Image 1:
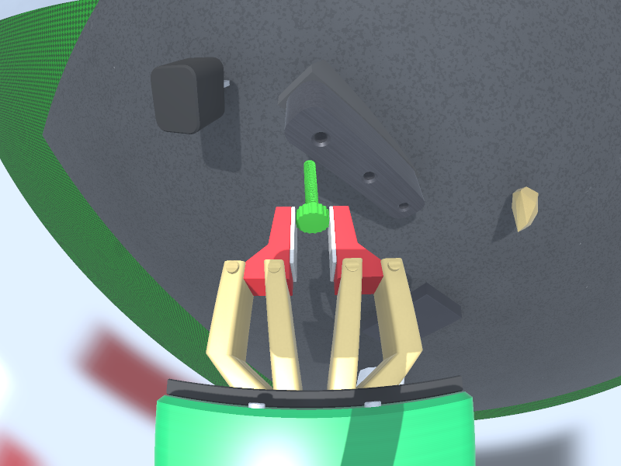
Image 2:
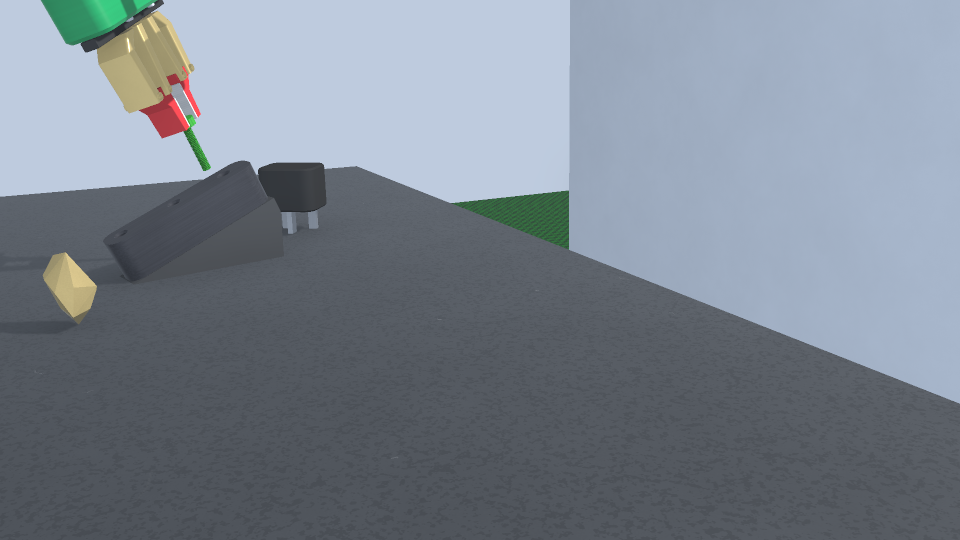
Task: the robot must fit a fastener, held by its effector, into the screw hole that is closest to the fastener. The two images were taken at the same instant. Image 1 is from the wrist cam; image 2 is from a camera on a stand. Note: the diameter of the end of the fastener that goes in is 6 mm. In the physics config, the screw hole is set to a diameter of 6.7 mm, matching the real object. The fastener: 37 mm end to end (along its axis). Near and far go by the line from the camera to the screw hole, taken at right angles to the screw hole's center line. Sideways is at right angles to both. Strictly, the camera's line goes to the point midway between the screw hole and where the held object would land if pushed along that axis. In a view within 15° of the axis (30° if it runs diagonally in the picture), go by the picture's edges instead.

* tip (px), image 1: x=309, y=164
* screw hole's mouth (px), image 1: x=321, y=139
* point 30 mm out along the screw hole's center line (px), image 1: x=324, y=184
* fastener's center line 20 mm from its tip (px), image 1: x=311, y=193
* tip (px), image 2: x=207, y=169
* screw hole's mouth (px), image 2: x=223, y=173
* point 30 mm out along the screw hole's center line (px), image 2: x=202, y=133
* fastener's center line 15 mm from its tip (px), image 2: x=197, y=149
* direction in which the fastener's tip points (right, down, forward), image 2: [0.30, 0.82, 0.49]
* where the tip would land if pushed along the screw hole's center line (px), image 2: x=210, y=175
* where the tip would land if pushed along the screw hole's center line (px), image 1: x=309, y=158
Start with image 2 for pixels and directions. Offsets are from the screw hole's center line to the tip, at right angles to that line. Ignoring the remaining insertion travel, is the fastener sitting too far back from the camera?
Yes.
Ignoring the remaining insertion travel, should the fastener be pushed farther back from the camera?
No.
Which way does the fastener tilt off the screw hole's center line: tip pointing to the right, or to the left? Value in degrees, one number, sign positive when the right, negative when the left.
-1
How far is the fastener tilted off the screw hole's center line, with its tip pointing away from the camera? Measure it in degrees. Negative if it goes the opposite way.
+2
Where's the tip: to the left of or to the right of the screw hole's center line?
left
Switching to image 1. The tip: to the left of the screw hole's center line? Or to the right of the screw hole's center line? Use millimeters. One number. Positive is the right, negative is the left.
-6
